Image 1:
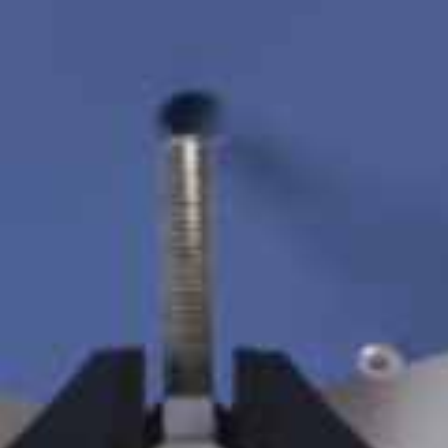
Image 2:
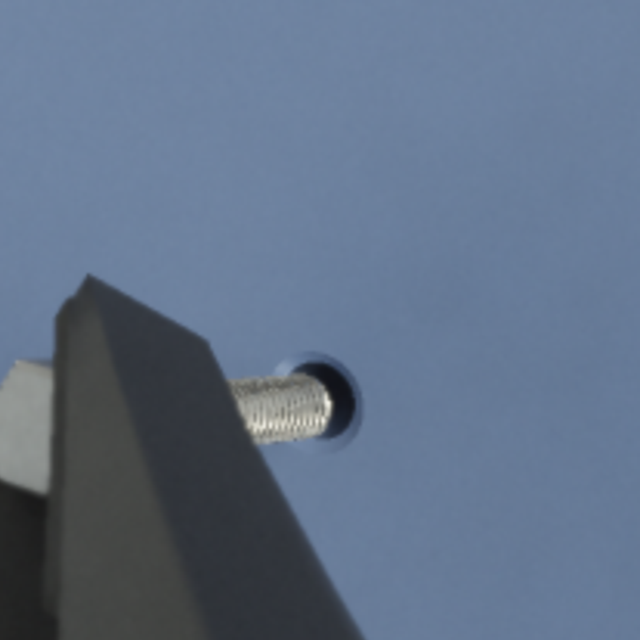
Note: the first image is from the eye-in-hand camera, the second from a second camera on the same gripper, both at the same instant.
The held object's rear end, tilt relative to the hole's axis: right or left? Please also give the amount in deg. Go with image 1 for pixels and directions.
Right, 1 degree
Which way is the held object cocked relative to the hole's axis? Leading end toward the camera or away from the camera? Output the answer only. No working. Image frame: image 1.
Toward
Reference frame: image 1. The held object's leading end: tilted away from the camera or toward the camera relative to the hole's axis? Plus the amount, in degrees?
Toward, 15 degrees
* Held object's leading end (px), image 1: (186, 148)
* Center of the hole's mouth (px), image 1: (195, 123)
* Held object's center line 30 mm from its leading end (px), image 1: (188, 414)
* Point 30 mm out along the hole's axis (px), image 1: (194, 331)
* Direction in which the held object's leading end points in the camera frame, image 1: [-0.01, -0.83, 0.55]
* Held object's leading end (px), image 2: (305, 406)
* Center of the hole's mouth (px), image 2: (314, 403)
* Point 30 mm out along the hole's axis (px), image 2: (176, 500)
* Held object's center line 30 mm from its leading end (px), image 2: (73, 426)
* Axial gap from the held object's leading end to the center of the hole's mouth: 4.2 mm
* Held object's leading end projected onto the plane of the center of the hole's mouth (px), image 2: (321, 395)
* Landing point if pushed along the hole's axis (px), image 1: (187, 122)
